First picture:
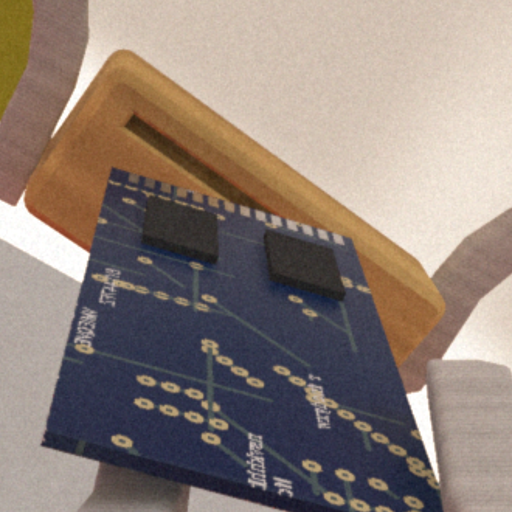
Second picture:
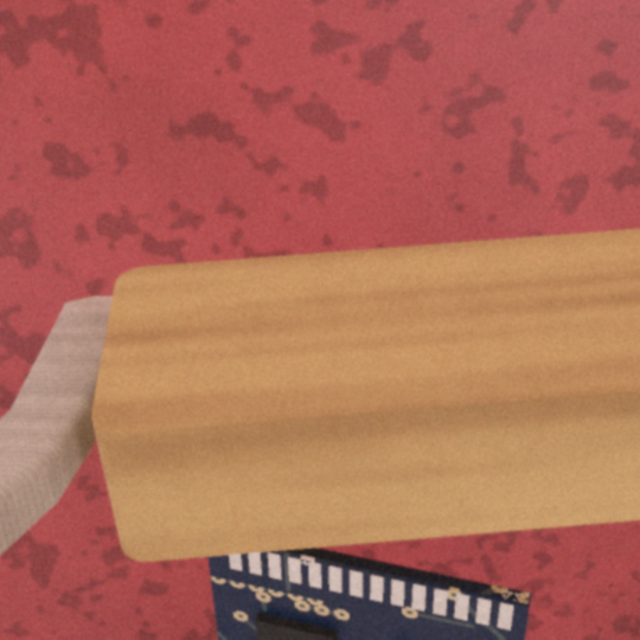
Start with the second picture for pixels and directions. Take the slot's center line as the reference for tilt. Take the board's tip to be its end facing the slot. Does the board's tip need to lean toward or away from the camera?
It needs to lean away from the camera.
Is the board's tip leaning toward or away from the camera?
It's leaning toward the camera.
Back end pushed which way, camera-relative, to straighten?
Toward the camera.
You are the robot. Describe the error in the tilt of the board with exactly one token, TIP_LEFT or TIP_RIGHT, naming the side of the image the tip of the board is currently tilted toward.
TIP_RIGHT
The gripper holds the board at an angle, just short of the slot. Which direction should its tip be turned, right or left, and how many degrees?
Left, 2 degrees
